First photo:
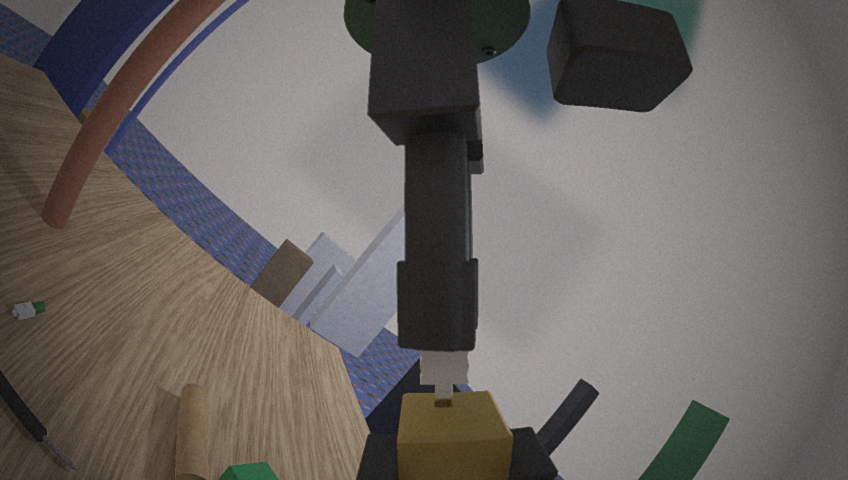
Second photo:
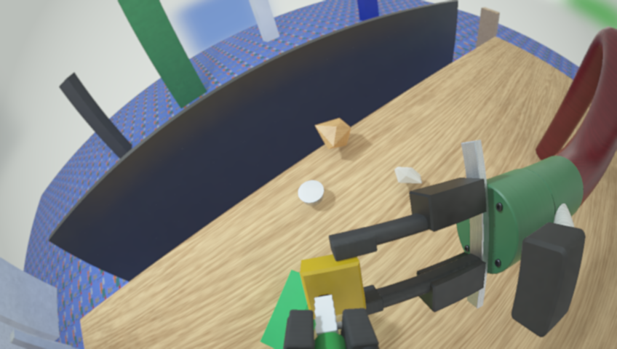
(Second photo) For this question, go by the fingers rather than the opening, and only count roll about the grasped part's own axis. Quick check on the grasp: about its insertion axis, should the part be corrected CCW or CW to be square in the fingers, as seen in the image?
CW

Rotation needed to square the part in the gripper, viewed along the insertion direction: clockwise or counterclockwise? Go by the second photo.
Clockwise
